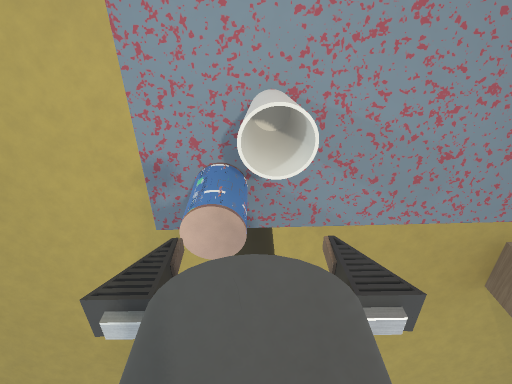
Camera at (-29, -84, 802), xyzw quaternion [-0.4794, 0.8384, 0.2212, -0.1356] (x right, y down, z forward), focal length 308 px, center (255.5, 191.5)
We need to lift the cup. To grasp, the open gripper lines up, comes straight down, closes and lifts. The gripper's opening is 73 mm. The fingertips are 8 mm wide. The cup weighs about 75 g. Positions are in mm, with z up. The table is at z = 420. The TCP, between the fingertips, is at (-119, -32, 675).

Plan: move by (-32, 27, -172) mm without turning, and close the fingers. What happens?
A finger hits the cup on the way in.
